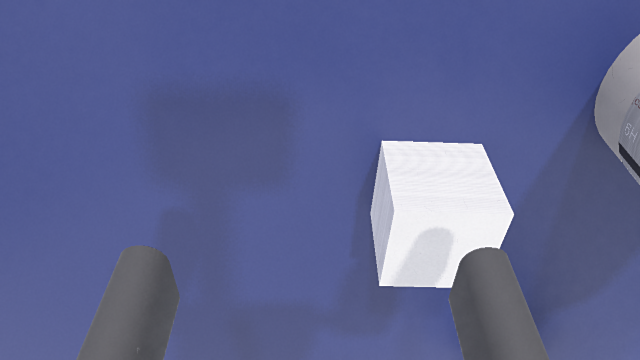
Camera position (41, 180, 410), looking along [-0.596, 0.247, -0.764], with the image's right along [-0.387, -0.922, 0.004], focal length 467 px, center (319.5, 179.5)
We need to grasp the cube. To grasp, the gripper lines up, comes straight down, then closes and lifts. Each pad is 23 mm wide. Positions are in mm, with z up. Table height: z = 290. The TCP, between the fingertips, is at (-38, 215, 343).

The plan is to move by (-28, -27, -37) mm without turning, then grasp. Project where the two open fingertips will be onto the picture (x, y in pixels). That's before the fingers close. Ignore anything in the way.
(328, 213) and (533, 214)

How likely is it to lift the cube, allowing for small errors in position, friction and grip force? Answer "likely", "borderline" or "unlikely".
likely
